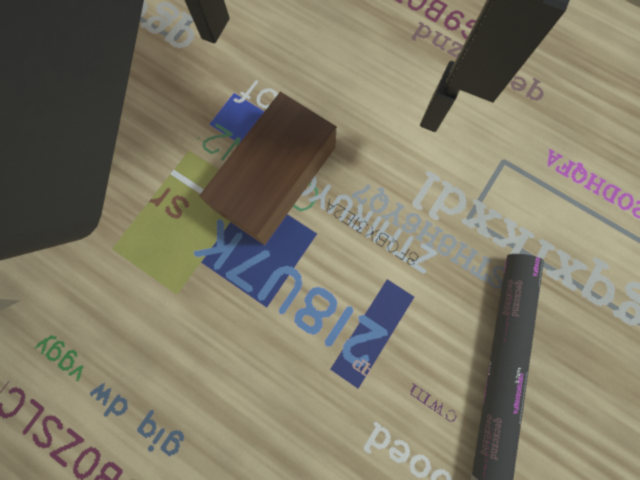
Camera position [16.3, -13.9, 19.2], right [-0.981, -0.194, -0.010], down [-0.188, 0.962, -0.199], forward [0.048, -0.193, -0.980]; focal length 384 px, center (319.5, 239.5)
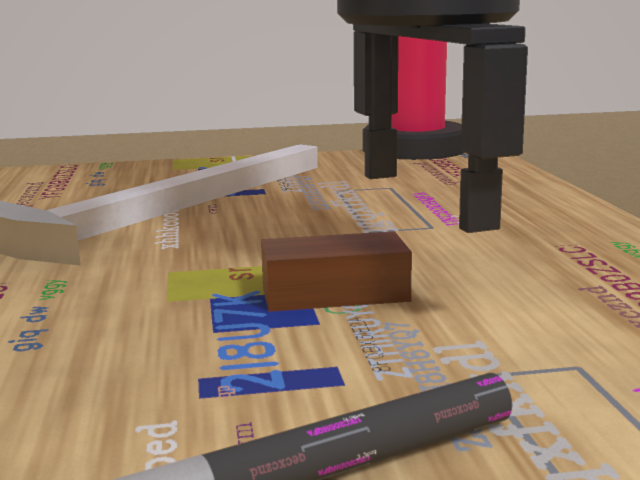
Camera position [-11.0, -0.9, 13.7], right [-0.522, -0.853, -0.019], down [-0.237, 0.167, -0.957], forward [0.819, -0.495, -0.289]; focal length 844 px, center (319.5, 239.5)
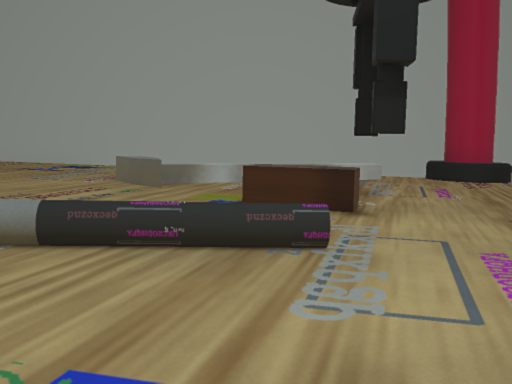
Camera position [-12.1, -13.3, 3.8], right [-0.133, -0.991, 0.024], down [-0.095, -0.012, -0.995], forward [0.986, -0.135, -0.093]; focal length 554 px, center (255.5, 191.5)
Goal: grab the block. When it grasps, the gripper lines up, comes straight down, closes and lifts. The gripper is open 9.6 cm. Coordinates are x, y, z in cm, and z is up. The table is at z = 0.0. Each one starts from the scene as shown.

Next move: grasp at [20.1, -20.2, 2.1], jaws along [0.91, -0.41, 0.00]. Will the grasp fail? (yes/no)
no

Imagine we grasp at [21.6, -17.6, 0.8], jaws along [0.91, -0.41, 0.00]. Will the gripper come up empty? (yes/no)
no

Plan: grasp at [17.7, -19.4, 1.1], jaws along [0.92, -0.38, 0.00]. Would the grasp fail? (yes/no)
no
